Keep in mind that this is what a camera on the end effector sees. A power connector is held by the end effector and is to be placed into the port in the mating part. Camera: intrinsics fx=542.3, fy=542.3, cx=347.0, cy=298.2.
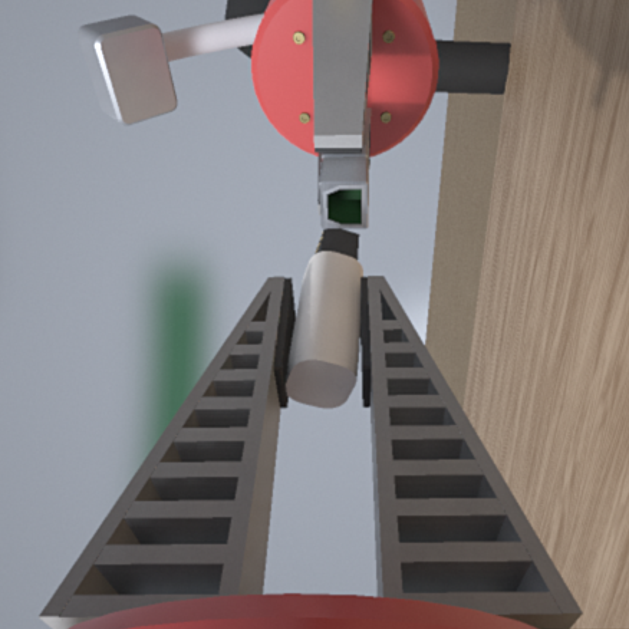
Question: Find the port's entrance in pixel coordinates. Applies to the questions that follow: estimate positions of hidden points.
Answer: (344, 207)
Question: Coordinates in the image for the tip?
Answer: (336, 244)
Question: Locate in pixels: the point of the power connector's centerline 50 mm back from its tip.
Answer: (320, 382)
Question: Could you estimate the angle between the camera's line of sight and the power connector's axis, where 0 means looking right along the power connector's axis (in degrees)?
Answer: 37.6 degrees
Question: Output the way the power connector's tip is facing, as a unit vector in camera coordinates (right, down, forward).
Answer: [0.05, -0.68, 0.73]
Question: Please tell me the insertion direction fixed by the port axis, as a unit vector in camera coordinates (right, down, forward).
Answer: [0.02, -0.68, 0.73]
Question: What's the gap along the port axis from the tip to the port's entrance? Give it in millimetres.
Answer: 9.8 mm
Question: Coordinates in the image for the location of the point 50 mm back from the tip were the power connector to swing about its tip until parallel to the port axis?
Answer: (329, 382)
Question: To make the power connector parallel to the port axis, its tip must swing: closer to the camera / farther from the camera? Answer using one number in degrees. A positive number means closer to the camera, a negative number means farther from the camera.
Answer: -0.3
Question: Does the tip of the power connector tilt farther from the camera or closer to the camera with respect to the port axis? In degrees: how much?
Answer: closer, 0.3 degrees
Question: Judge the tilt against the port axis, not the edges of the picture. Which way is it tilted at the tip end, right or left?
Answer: right
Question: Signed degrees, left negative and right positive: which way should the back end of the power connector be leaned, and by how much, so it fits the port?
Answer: +2.1°
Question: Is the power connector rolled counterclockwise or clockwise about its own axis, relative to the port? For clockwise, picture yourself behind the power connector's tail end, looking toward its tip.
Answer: clockwise
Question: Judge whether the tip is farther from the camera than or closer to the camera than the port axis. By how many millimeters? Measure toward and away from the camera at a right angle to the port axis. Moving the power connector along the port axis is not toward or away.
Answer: farther, 6.5 mm
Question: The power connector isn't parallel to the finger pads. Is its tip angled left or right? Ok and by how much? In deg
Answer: right, 3.2 degrees
